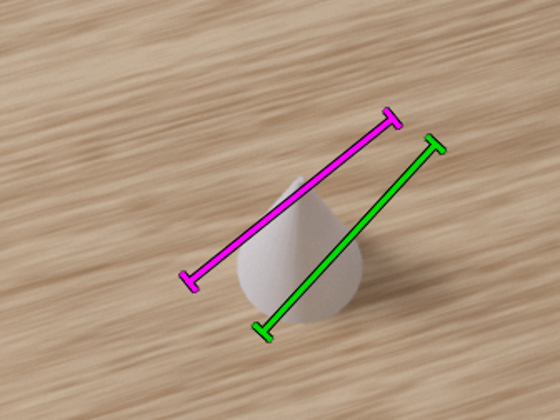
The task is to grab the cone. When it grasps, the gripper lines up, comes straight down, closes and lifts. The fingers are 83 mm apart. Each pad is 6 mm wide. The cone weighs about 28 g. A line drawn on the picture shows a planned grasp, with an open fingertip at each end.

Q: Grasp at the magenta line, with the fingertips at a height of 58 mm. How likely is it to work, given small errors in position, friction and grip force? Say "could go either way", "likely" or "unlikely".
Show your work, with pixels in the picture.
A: Open fingertips: (188, 282) and (392, 118)
Way in: clear.
The fingers overlap it by 7 mm from their tips.
Width at the pads: 6 mm
Once gripped, the pads press on it about 15° from head-on.
Weight: about 28 g
Center of mass: (300, 244), 0 mm horizontally from the middle of where it's gripped
The pads can hold that.
Answer: likely
